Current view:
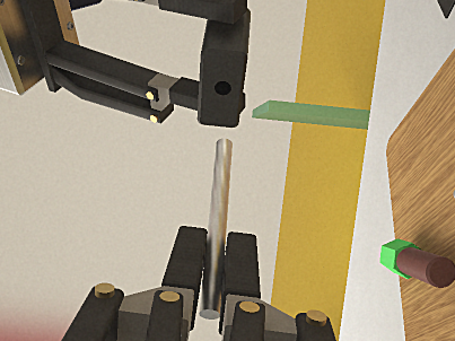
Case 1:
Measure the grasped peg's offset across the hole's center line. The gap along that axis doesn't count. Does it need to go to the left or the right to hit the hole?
left

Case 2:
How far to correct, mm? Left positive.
3.1 mm

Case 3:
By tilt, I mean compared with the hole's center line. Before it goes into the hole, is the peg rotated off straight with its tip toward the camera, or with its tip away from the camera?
It's rotated with its tip toward the camera.
